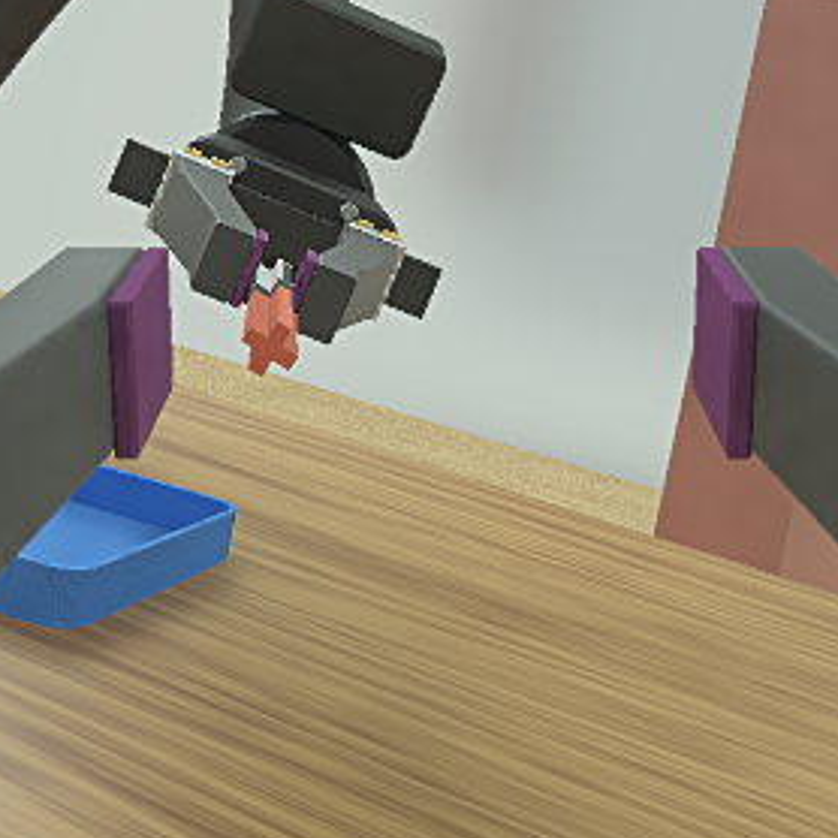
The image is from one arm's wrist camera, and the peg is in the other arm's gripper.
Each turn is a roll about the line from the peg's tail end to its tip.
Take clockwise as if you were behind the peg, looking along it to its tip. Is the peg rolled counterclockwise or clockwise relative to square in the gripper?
Counterclockwise
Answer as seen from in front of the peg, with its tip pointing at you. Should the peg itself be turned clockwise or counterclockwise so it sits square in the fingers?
Counterclockwise
